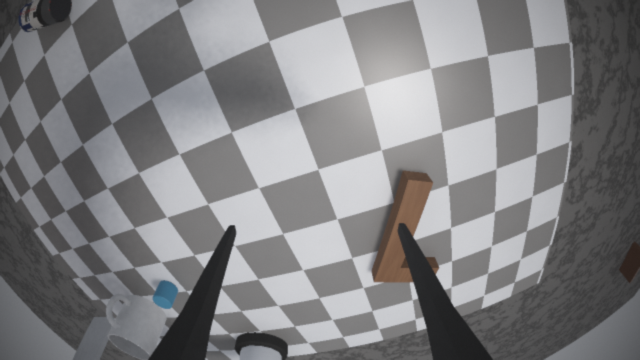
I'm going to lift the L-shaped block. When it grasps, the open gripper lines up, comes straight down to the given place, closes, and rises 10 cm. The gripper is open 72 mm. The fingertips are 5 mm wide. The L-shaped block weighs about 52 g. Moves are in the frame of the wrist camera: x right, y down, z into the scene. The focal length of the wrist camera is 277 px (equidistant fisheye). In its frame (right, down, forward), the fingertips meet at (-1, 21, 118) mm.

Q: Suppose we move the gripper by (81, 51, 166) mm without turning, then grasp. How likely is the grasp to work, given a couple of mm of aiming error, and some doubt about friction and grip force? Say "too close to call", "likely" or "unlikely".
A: likely

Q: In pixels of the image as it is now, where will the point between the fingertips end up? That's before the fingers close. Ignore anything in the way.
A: (394, 247)

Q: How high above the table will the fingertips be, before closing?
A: 11 mm

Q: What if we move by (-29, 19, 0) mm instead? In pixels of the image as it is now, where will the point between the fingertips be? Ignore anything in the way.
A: (251, 268)

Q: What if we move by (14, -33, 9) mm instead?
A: (346, 154)

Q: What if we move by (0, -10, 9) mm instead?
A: (317, 203)

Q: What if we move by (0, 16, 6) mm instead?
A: (317, 260)

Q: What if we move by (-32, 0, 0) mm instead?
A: (244, 228)

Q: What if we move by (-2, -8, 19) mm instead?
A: (313, 205)

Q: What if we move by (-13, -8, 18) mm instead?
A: (290, 206)

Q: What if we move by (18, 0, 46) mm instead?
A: (348, 215)
